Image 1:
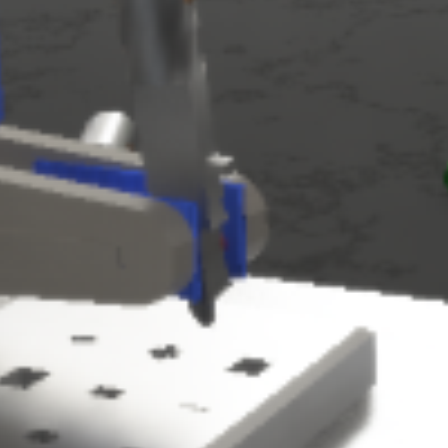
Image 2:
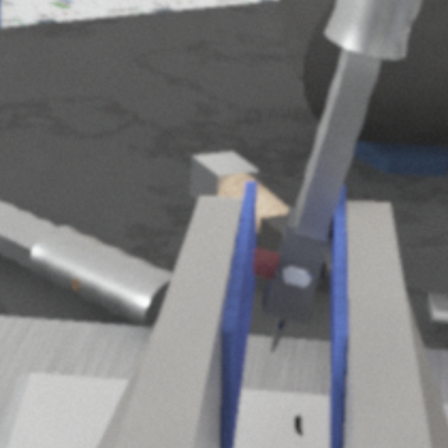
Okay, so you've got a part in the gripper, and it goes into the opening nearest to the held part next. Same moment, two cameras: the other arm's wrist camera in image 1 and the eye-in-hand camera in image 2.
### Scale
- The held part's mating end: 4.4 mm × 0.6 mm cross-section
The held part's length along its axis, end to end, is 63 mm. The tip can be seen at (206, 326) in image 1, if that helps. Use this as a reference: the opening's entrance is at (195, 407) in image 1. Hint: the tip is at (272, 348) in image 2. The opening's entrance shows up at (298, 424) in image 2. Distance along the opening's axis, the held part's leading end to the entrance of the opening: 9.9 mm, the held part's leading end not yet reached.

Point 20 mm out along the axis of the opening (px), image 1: (184, 265)
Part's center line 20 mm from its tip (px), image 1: (185, 194)
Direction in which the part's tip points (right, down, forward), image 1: [0.09, 0.93, 0.36]
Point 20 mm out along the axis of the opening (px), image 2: (315, 273)
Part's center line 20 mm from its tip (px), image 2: (319, 193)
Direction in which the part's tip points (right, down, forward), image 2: [-0.25, 0.92, 0.31]
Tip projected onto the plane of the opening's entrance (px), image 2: (264, 422)
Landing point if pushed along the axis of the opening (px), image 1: (211, 395)
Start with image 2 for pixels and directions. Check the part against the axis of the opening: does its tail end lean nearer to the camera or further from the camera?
Further
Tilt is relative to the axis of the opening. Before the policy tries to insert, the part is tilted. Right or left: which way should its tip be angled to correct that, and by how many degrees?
Right, 10 degrees
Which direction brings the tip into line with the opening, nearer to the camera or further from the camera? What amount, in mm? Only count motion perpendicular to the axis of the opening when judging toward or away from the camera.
Further, 0.4 mm
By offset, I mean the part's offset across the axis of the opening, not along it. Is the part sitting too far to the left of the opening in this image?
Yes
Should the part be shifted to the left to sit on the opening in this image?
No
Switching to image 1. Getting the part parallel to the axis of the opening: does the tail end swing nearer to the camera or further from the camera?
Further
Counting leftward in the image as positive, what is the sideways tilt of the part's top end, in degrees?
4°
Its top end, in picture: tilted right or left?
left
